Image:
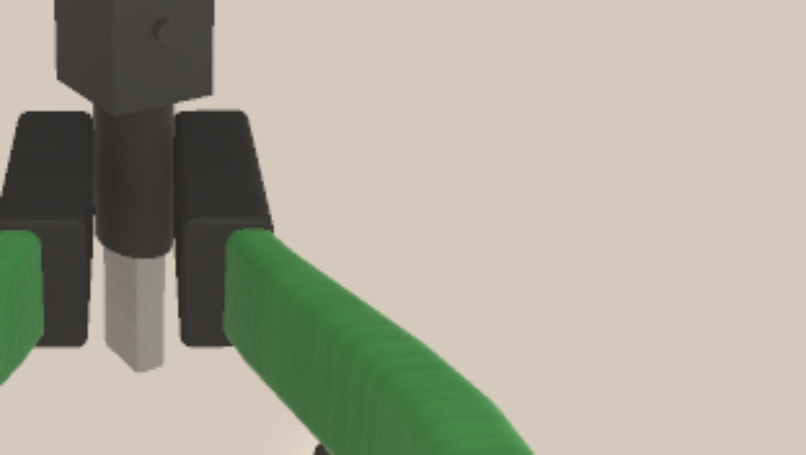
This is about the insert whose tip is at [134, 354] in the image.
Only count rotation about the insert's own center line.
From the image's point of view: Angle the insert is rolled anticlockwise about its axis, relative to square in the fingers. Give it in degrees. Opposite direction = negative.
29.6
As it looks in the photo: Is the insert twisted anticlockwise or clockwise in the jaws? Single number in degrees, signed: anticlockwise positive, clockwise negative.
29.6
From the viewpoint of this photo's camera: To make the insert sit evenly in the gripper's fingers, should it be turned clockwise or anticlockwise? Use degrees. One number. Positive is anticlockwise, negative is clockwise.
-29.6
